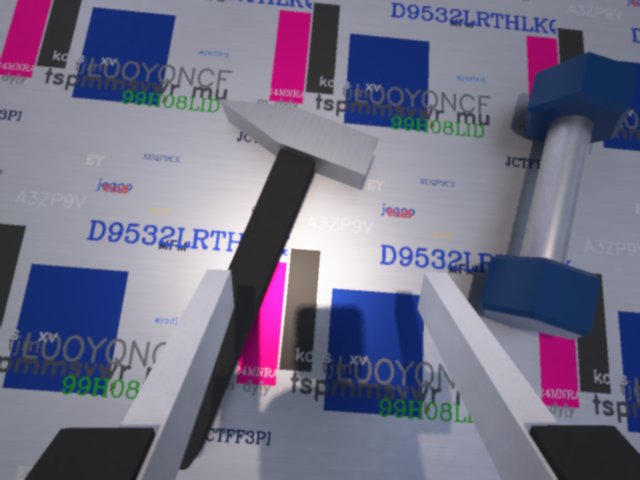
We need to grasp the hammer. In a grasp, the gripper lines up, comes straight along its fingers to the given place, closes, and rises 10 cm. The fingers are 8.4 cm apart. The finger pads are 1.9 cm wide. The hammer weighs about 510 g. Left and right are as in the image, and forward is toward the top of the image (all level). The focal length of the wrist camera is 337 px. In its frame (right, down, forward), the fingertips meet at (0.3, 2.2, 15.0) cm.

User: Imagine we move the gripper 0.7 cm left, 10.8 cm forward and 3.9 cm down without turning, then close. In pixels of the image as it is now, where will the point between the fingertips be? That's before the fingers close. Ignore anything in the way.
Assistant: (311, 115)

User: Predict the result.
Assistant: The fingers miss it, and close on air.
